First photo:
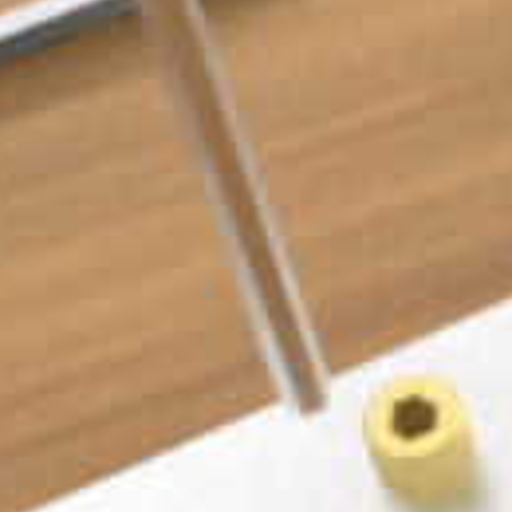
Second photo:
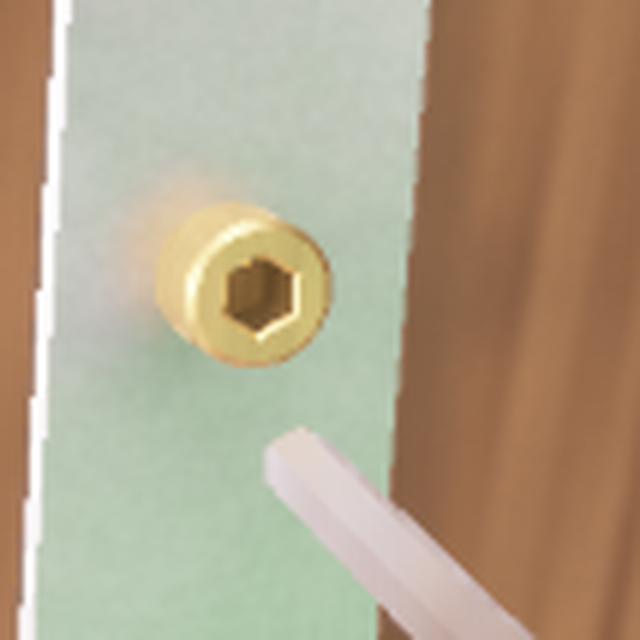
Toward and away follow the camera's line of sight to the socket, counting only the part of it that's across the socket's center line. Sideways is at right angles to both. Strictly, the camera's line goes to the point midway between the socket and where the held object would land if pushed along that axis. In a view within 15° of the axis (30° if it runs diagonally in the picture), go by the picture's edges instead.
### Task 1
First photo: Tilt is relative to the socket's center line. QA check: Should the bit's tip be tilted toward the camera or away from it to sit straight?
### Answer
The tip should be tilted 5° away from the camera.
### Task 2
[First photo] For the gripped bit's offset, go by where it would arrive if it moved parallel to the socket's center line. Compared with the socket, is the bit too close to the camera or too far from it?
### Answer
Too close
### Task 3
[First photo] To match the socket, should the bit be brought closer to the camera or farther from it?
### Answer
Farther
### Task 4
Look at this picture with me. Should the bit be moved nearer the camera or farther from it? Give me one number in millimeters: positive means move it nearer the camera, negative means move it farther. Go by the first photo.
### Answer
-1 mm
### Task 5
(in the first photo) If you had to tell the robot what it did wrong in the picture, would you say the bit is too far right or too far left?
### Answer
I'd say it's too far left.
